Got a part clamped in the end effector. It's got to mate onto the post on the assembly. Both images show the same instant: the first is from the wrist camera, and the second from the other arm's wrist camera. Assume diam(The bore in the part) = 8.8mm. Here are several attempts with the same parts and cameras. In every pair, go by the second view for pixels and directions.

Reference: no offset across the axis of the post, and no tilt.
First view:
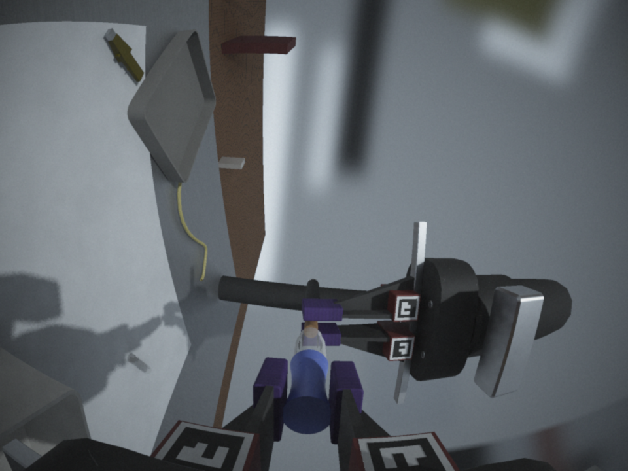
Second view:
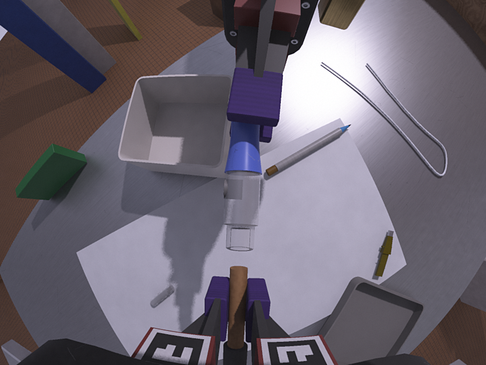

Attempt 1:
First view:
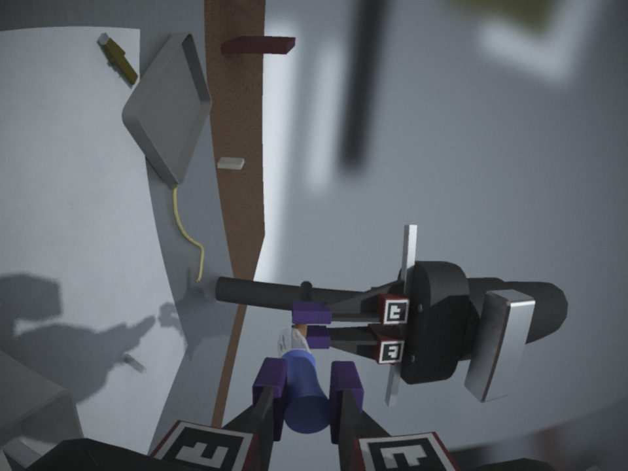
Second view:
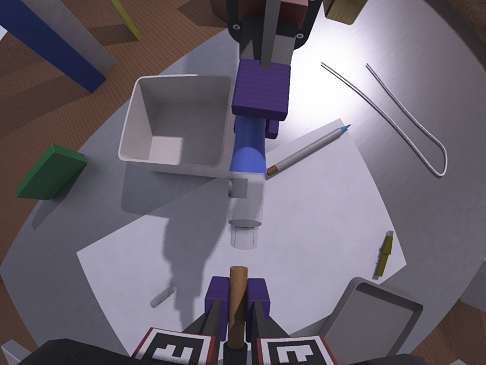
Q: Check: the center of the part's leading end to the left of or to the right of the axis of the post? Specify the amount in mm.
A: right, 1.8 mm
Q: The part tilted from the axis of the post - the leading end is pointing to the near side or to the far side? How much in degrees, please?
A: far side, 10 deg
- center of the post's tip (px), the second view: (238,268)
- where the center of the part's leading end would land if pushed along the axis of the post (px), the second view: (242,265)

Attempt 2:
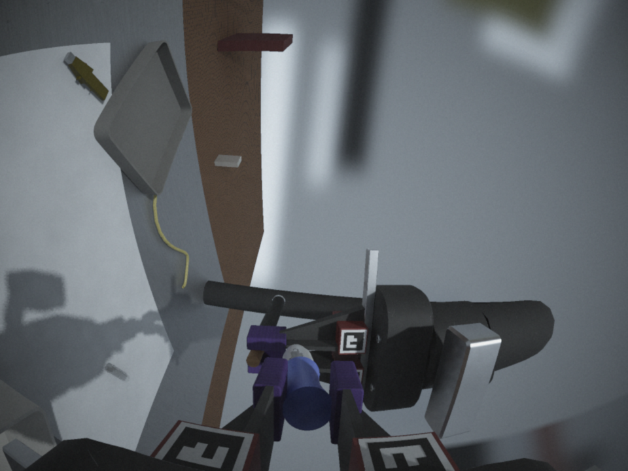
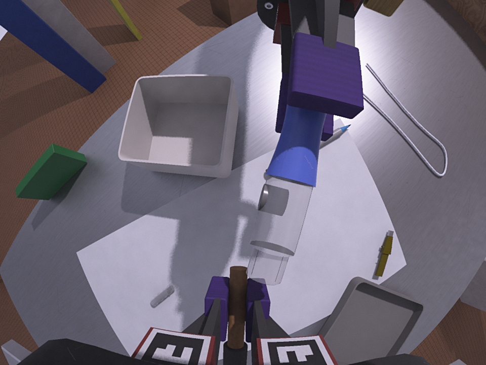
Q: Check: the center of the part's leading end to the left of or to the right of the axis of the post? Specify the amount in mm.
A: right, 9.7 mm
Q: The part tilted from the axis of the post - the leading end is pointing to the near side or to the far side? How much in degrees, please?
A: far side, 6 deg
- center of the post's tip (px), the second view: (238,268)
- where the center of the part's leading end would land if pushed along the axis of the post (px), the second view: (262,286)

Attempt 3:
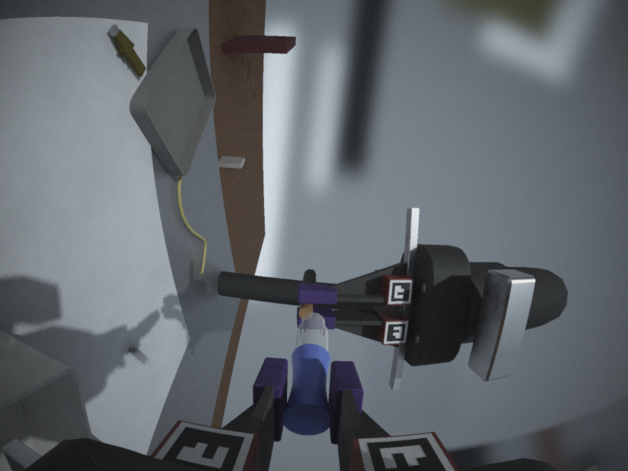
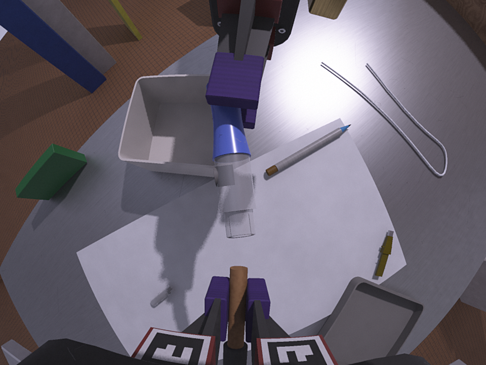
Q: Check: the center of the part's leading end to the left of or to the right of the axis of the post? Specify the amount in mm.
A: right, 0.4 mm
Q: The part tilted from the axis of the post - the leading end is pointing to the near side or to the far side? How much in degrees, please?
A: near side, 1 deg
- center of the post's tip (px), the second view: (238,268)
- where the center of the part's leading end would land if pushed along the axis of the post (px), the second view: (239,270)
